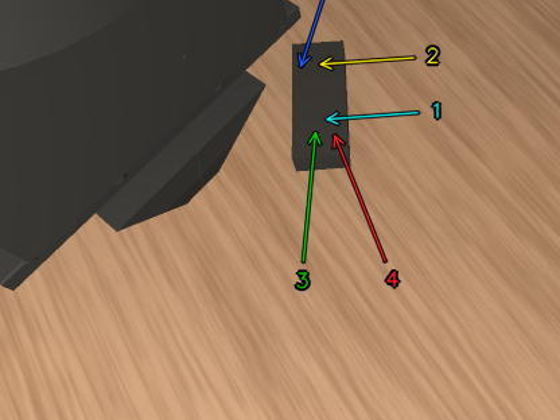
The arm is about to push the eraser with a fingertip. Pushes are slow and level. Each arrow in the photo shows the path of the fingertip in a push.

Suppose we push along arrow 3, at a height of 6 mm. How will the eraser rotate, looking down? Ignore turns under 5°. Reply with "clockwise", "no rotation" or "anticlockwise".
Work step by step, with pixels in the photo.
The push goes from (303, 261) to (315, 132).
In the photo, it goes mostly up.
The center of mass is at (320, 103).
The push's line passes through the center of mass.
Pushing up, through the center of mass, slides it with almost no turn.
Answer: no rotation
